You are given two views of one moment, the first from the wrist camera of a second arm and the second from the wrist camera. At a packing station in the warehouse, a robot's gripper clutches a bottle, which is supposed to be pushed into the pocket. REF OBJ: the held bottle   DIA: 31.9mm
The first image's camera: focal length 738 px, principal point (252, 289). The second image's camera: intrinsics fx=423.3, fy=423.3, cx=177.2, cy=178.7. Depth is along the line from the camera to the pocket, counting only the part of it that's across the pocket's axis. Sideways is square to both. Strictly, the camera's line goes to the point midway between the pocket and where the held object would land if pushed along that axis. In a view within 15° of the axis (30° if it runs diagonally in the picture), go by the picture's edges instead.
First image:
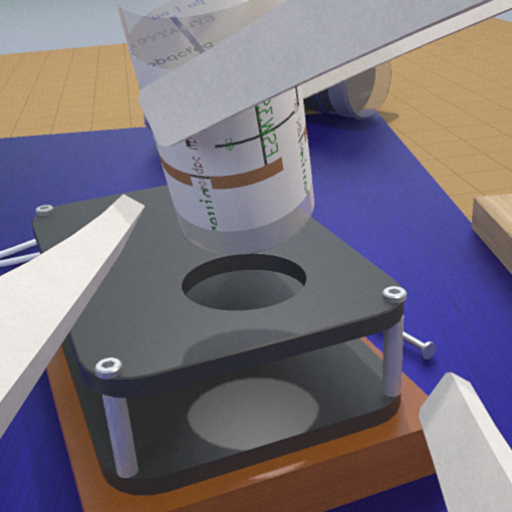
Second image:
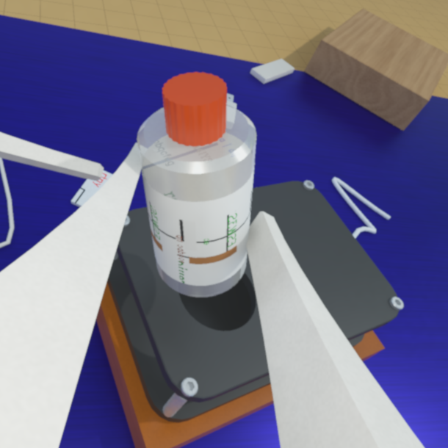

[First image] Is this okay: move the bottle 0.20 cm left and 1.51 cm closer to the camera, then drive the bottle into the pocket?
No. That move goes the wrong way. Swing the bottle's back end 6° right and 18° farther from the camera, pivoting on its bottom. Move the bottle 0.20 cm left and 1.51 cm farther from the camera. Then guide it straight in.
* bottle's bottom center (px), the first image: (247, 213)
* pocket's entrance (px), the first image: (244, 280)
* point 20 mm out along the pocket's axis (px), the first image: (238, 210)
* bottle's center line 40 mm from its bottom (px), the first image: (215, 58)
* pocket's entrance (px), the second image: (217, 290)
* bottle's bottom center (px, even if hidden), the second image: (201, 261)
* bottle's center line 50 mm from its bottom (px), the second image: (196, 152)
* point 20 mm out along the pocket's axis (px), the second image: (234, 266)
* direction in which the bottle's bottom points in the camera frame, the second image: [0.06, 0.73, 0.68]
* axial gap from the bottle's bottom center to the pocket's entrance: 2.49 cm
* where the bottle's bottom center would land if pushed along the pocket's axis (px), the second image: (182, 293)
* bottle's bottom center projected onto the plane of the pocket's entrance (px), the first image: (253, 306)
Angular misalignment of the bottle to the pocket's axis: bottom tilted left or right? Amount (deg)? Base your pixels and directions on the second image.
right, 18°
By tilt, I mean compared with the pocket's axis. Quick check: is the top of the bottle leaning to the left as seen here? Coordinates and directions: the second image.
Yes.
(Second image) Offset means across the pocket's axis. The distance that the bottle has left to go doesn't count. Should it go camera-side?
No.
